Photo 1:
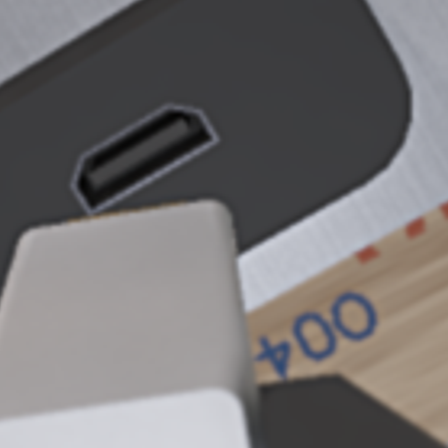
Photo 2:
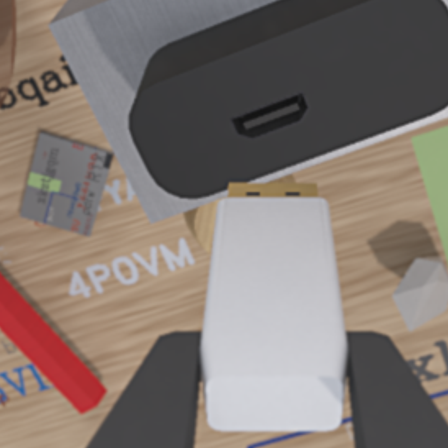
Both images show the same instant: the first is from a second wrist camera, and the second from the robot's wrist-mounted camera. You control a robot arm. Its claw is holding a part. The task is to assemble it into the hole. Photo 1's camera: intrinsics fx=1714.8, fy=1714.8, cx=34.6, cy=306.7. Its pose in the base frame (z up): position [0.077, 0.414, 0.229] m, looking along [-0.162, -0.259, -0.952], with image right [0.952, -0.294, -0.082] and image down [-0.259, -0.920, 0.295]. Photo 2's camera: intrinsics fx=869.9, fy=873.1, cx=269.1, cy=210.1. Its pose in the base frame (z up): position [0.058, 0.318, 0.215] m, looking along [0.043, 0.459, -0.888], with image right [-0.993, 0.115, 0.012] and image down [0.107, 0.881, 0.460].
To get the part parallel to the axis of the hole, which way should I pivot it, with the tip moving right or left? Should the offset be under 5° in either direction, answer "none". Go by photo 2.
none
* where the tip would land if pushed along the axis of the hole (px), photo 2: (270, 118)
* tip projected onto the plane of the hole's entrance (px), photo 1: (141, 153)
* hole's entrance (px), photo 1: (139, 154)
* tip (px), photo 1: (131, 236)
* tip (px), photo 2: (272, 194)
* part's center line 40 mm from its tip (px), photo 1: (120, 400)
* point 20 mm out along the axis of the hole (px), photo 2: (273, 160)
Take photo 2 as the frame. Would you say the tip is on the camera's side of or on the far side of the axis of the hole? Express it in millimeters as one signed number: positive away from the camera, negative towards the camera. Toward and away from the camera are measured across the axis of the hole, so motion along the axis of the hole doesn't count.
0.1
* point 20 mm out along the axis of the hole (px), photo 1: (133, 200)
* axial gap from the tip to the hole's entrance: 33.2 mm
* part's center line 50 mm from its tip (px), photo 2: (274, 398)
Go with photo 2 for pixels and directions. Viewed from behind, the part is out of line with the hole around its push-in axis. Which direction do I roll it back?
Counterclockwise
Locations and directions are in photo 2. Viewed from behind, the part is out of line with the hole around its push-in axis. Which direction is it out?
Clockwise
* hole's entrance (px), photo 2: (271, 117)
